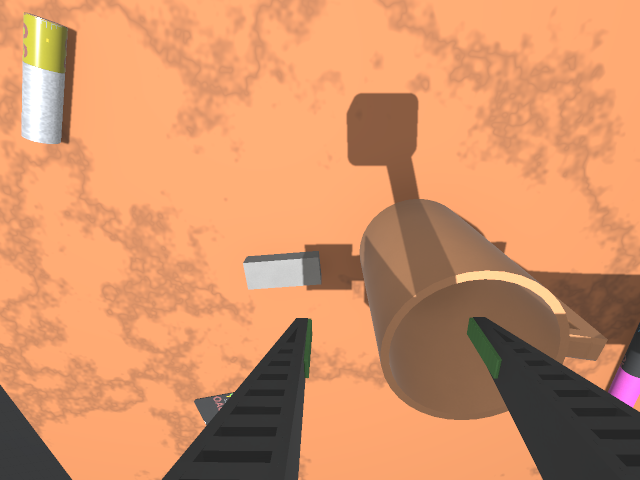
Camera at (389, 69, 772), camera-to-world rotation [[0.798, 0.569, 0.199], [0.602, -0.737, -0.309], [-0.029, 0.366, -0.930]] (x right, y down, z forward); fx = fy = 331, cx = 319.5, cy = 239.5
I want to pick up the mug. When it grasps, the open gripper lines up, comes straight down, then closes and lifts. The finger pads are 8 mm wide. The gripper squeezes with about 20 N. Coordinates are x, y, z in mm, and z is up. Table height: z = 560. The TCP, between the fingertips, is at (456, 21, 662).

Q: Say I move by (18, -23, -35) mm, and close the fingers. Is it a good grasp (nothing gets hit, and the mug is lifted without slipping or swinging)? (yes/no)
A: yes

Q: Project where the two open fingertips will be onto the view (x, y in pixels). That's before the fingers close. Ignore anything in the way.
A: (316, 331) and (433, 331)

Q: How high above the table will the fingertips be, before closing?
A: 67 mm

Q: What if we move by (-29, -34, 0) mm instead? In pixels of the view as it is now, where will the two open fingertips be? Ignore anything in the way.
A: (206, 343) and (355, 343)

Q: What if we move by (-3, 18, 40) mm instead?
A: (336, 367) and (572, 367)

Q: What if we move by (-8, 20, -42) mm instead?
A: (327, 240) and (453, 239)

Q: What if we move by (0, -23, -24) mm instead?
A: (286, 328) and (412, 327)

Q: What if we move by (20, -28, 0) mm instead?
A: (310, 391) and (452, 391)

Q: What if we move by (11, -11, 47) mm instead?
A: (310, 471) and (530, 473)

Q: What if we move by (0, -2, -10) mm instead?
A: (310, 314) and (454, 313)
